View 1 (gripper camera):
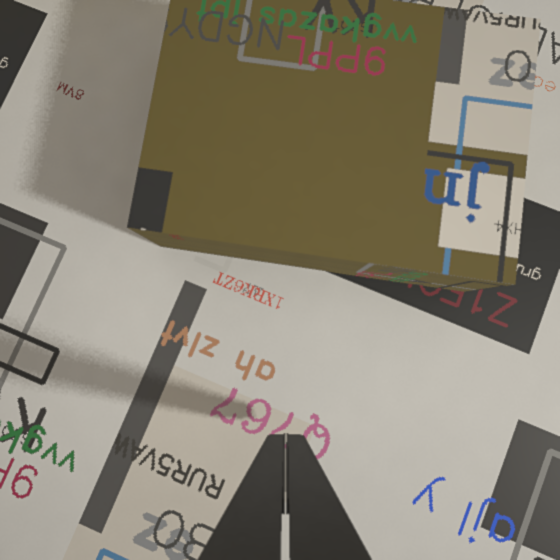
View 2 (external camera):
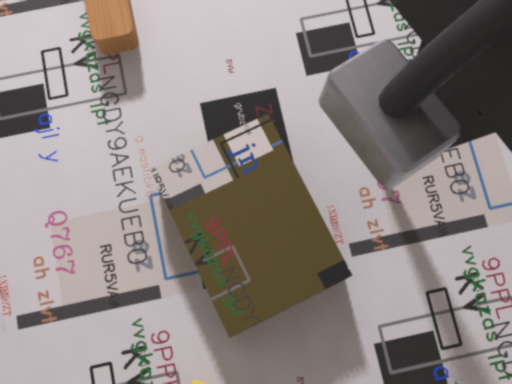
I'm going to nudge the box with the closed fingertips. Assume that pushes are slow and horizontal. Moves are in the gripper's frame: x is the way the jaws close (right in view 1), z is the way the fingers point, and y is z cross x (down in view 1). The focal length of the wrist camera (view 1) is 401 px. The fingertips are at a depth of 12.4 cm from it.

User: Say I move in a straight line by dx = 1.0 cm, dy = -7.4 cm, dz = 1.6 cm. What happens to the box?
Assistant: It slides along with almost no turn.

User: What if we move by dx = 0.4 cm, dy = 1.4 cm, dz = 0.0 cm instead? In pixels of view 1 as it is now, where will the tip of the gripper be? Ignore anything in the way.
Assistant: (297, 482)

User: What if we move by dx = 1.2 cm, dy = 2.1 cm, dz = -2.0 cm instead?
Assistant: (329, 553)
